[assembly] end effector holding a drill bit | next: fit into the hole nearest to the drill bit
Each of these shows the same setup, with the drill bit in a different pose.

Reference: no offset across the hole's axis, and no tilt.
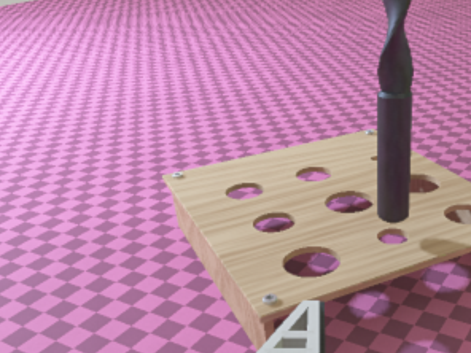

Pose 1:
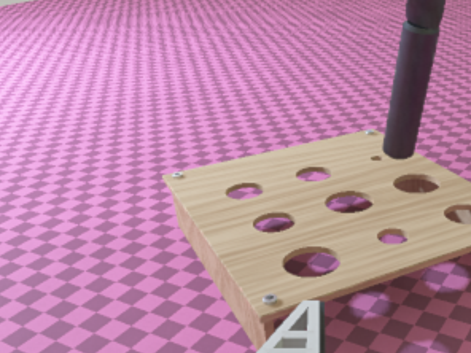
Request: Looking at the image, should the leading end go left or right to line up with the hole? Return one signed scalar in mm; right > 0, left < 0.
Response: -1.1
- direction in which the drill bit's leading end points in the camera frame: [-0.09, 0.73, 0.68]

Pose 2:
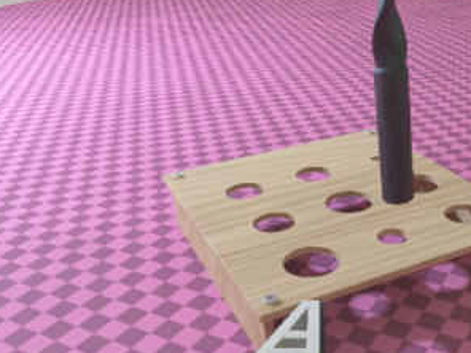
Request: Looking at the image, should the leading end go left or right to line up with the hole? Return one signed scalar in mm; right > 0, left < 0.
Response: -1.6
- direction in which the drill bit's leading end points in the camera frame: [0.10, 0.90, 0.42]

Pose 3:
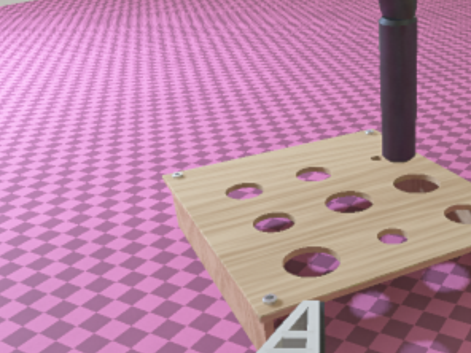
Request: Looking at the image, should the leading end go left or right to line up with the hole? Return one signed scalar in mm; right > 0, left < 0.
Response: -1.5
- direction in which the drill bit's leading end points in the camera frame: [0.07, 0.79, 0.61]

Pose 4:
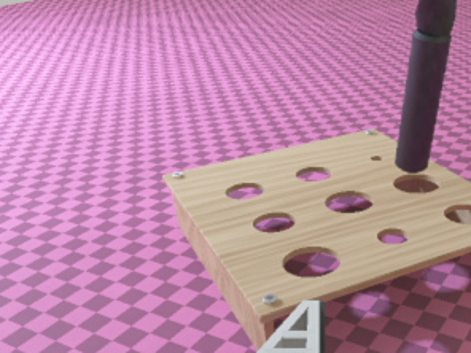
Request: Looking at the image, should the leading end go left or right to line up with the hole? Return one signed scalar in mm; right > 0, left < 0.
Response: -5.4
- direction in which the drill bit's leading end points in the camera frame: [-0.05, 0.76, 0.65]

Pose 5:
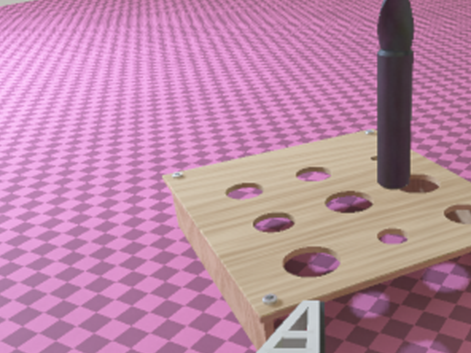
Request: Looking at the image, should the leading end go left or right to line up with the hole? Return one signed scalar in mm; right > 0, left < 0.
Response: 0.0
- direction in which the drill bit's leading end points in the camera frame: [0.04, 0.86, 0.51]

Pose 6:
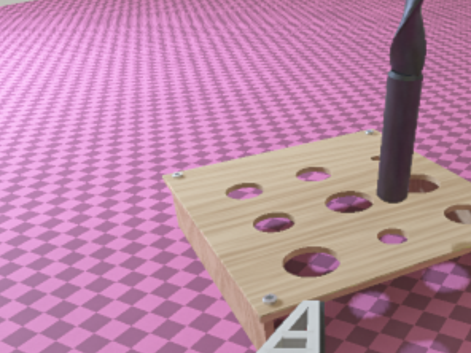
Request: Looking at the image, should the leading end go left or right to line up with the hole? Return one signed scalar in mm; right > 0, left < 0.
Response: 0.6
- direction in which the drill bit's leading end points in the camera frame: [-0.04, 0.81, 0.58]

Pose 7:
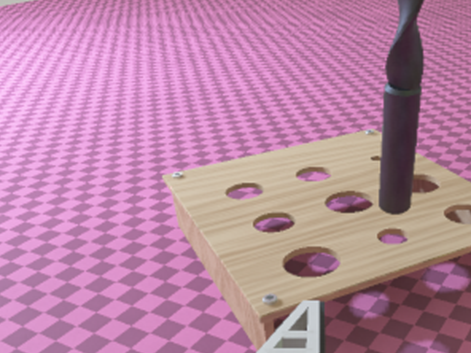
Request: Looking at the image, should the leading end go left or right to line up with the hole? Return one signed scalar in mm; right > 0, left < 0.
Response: -0.3
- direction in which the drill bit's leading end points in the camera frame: [0.01, 0.76, 0.65]
